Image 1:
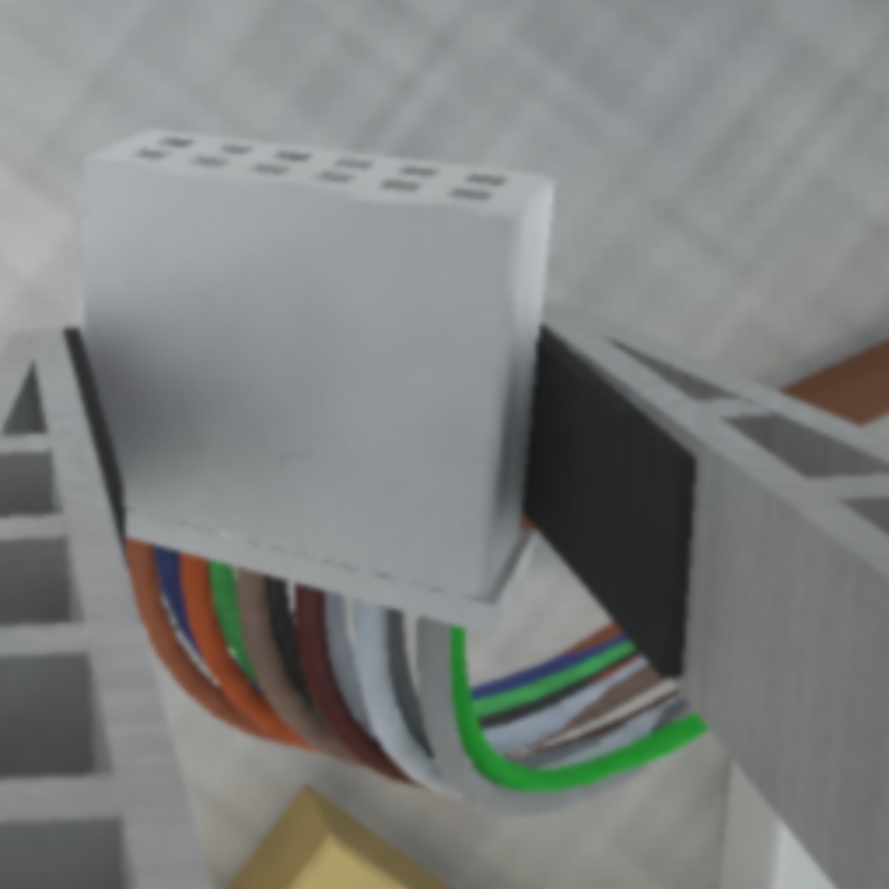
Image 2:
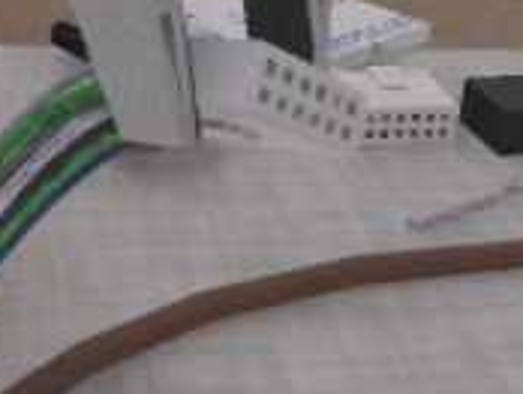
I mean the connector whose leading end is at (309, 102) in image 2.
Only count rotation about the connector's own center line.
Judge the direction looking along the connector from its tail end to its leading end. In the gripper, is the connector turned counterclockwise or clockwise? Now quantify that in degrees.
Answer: 32 degrees counterclockwise
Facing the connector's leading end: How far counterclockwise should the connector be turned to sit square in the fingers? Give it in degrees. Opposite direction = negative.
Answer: 32
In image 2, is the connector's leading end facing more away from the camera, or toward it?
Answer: Toward
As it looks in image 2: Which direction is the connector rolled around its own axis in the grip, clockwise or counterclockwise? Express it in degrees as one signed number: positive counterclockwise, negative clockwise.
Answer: -32
